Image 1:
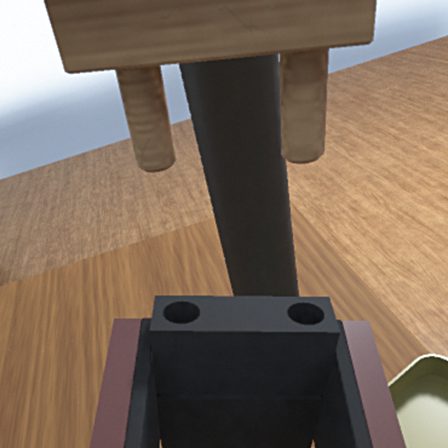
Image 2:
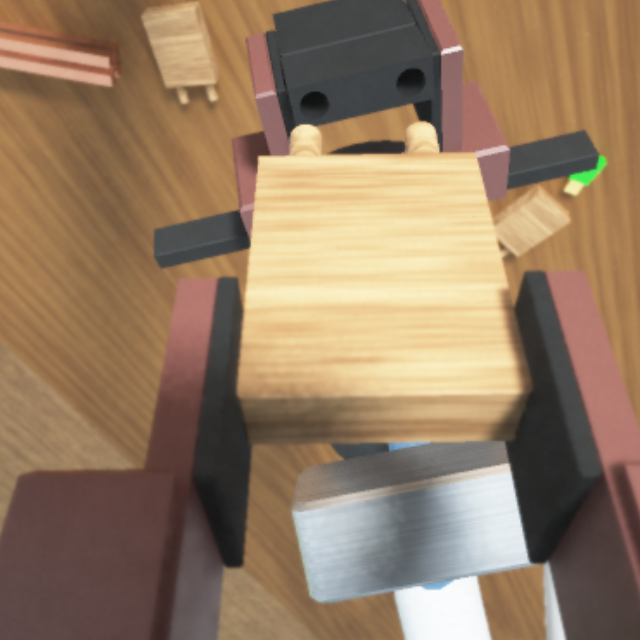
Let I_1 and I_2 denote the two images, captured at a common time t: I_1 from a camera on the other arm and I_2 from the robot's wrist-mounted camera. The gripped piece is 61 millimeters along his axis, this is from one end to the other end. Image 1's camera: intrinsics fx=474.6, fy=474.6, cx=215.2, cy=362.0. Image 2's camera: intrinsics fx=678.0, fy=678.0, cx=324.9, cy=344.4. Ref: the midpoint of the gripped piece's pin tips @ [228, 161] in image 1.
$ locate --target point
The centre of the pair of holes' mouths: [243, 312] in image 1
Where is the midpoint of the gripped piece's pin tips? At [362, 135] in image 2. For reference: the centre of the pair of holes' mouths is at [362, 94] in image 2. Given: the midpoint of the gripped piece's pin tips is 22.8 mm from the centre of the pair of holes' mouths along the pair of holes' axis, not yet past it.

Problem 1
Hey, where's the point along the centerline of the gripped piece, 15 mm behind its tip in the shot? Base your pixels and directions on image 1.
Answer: [215, 34]

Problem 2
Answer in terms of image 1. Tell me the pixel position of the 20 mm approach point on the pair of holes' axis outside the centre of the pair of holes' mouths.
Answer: [252, 195]

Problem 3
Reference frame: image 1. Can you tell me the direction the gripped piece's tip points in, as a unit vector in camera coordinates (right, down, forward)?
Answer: [0.12, 0.71, 0.70]

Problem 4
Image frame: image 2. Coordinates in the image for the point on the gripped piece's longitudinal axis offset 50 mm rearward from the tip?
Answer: [377, 350]

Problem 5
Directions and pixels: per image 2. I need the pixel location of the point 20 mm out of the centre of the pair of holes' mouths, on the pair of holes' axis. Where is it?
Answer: [380, 145]

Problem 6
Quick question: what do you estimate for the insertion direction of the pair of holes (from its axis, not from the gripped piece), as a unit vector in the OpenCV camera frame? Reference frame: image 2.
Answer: [-0.13, -0.74, 0.66]

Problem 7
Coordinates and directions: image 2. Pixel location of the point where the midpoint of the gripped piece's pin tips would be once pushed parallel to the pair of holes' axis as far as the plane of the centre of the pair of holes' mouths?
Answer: [343, 76]

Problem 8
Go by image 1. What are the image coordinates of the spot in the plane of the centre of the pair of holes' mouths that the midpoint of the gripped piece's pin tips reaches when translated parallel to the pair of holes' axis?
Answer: [223, 295]

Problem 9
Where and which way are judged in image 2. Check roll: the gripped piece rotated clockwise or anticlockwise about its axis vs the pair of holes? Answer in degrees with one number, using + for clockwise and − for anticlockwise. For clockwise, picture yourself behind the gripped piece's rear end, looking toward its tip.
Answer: 9

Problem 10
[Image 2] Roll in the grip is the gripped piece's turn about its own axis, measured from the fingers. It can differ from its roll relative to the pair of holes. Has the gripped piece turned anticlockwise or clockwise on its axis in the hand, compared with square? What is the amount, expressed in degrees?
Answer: 0°

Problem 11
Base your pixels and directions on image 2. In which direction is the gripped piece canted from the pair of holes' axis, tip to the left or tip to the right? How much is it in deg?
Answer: Right, 8°

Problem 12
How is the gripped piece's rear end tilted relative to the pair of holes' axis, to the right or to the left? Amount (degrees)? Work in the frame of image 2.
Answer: Left, 8°

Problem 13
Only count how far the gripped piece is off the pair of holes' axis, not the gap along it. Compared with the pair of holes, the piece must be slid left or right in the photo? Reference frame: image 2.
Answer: Right

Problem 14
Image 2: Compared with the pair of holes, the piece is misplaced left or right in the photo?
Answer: Left

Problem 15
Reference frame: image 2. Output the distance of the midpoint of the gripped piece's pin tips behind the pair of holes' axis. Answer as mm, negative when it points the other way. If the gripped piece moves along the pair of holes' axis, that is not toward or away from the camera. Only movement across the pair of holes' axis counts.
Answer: -5.3

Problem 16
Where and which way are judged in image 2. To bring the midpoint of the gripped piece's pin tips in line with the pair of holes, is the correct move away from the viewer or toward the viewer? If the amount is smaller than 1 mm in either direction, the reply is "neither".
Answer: Away
